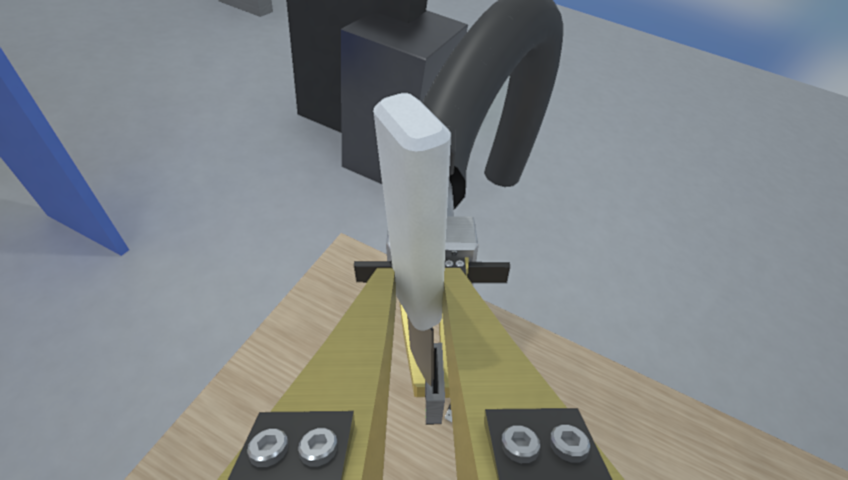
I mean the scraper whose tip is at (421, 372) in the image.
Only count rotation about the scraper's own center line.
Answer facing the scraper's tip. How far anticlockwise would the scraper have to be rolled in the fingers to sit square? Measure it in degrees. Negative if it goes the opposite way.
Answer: 27

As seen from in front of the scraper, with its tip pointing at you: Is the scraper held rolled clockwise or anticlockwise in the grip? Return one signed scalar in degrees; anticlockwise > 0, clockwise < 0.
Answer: -27
